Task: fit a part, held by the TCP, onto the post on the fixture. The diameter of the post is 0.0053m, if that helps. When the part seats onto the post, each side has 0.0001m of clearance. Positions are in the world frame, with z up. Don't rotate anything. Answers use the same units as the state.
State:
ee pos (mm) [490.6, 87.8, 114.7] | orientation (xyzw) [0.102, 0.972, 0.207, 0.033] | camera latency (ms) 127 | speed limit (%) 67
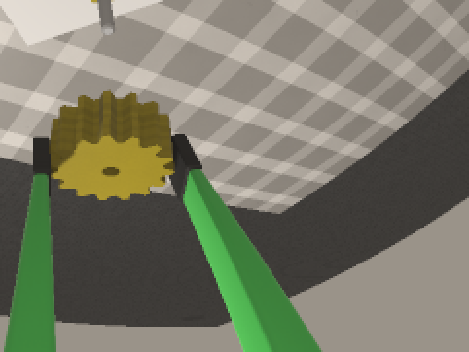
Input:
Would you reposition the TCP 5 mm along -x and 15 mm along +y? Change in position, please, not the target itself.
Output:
[-5.0, 15.0, 0.0]
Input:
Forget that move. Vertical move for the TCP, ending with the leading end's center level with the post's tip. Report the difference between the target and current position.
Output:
[0.0, 0.0, -39.5]
